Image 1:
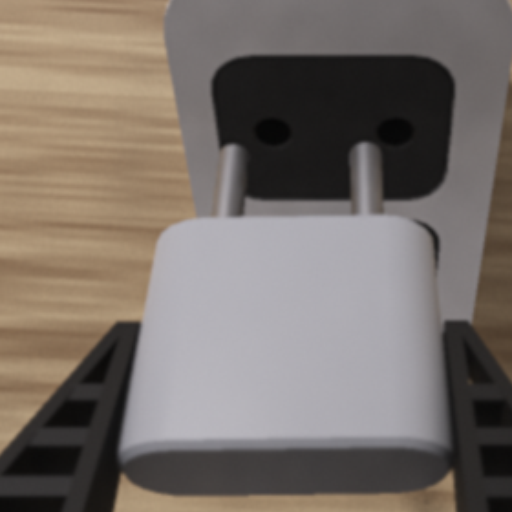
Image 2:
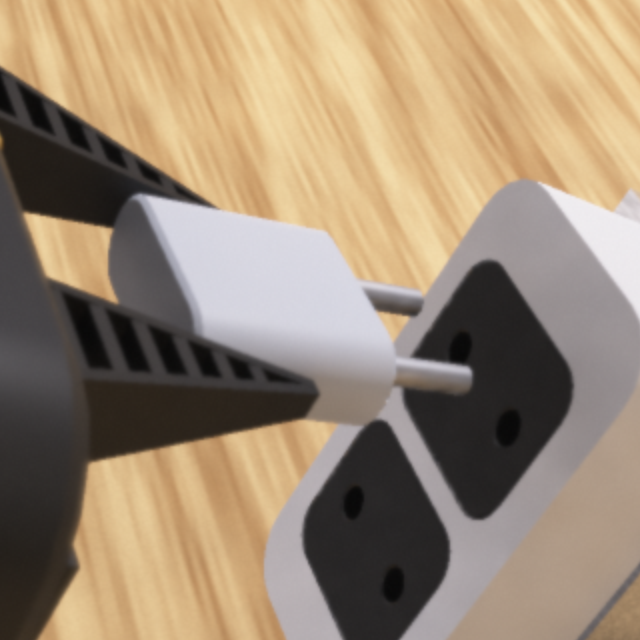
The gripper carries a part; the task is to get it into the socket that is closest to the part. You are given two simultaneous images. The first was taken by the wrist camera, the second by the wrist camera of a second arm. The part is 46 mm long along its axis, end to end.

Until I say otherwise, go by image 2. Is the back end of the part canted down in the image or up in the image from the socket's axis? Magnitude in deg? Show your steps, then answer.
Tip at (441, 341)
30 mm back along its center line: (260, 312)
If it were straight, that would be at (270, 290)
The difference has a component of 24.6 px down in the image
At about 7.34 px/mm, that's 24.6 / 7.34 = 3.4 mm
Its back end leans asin(3.4 / 30) = 7° that way, so its tip points up in the image
So: 7 deg down
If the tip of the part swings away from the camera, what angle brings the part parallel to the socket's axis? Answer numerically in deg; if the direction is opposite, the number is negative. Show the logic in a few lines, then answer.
If it were straight, the part would be seen about 54° from end-on
It's seen about 56° from end-on
Its back end leans 56 - 54 = 2° away from the camera, so its tip points towards the camera
So: 2
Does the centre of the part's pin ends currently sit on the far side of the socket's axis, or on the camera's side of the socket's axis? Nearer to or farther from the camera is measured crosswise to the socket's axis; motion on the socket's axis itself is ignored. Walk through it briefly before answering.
Image 2: tip at (441, 341), socket at (481, 387)
Image 1: tip at (300, 151), socket at (334, 133)
Let g be the gap along the axis, d the offset away from image 2's camera, and s the offset downward in image 2
s ≈ -4.9 mm
In image 2 it looks 7.6 mm out along the axis: 0.78 g + 0.62 d + 0.01 s = 7.6
In image 1 it looks -4.8 mm across the axis (right is positive): -0.85 d + 0.53 s = -4.8
Solving: g = 7.7 mm, d = 2.6 mm
So: Far side
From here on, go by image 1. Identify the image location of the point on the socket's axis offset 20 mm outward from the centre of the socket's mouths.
(330, 227)
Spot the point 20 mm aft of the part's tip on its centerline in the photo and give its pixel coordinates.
(295, 266)
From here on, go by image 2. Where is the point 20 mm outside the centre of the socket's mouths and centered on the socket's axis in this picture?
(375, 357)
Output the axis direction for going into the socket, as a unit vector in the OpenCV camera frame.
[0.72, 0.17, 0.67]
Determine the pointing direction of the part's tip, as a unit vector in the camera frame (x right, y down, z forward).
[0.78, 0.07, 0.63]
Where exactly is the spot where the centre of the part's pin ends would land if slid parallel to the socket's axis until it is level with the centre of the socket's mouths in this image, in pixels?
(480, 353)
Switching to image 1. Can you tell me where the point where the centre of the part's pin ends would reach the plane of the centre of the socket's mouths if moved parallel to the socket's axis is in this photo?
(302, 118)
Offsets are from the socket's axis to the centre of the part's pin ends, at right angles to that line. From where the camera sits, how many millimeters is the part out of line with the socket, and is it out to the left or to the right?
4.9 mm, to the left
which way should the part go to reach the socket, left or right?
right
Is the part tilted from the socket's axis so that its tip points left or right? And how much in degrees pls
1 deg left
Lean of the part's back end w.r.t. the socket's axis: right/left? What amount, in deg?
1 deg right
